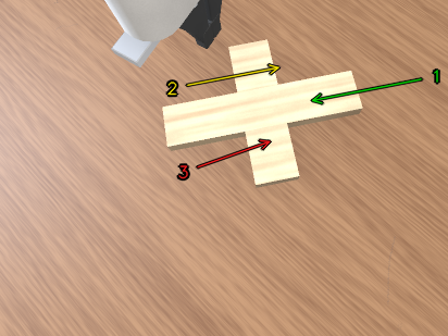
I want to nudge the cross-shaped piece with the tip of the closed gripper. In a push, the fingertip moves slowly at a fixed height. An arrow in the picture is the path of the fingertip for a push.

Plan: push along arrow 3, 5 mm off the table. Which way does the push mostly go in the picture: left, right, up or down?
right

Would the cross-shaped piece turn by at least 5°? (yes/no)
yes
